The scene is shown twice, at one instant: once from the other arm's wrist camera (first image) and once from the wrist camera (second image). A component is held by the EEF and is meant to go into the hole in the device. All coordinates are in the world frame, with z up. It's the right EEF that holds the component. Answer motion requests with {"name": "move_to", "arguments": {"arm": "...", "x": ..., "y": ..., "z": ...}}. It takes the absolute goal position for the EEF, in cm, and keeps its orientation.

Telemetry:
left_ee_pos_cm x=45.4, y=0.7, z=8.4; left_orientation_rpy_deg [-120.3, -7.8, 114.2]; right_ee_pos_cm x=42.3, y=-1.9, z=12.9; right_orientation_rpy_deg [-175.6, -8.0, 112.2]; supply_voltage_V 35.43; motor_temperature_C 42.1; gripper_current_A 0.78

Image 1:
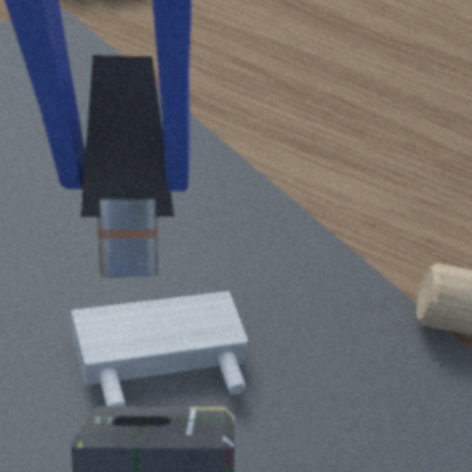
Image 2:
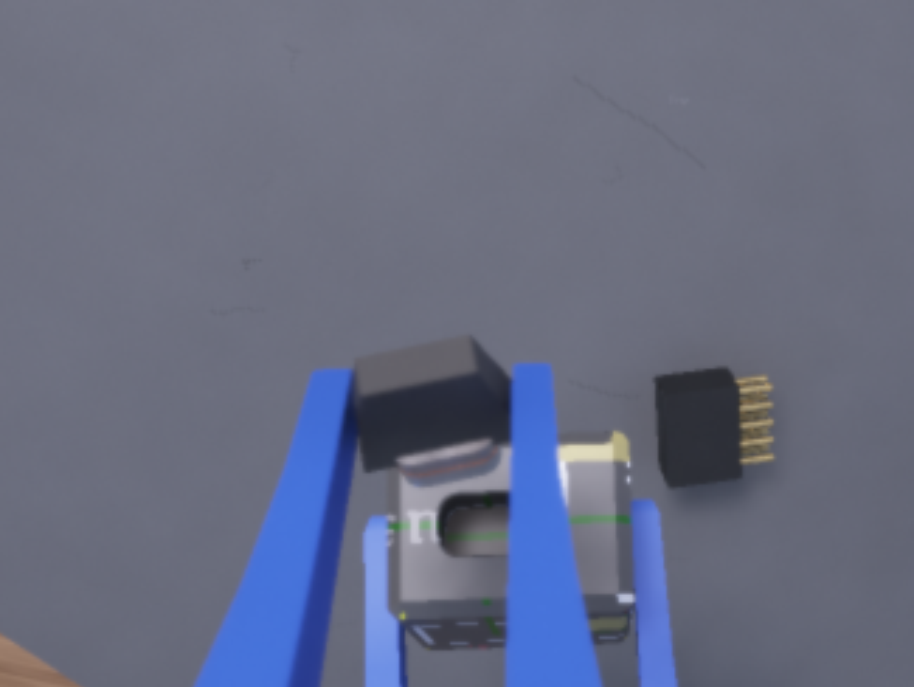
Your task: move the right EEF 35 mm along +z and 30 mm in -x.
{"name": "move_to", "arguments": {"arm": "right", "x": 39.3, "y": -1.9, "z": 16.4}}
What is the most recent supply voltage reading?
35.43 V
